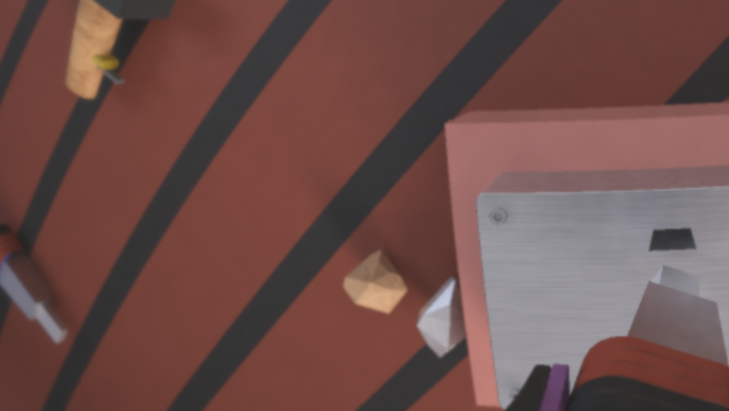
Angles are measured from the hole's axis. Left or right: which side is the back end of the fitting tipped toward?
Left

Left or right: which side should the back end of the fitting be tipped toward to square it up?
Right

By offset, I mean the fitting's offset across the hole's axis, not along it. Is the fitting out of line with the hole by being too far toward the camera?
No

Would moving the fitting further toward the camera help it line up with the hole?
Yes

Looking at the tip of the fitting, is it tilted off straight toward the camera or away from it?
Toward

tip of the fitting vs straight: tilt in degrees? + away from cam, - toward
-2°

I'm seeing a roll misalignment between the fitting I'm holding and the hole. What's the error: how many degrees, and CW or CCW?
21° CW

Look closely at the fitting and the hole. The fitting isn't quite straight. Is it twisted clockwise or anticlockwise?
clockwise
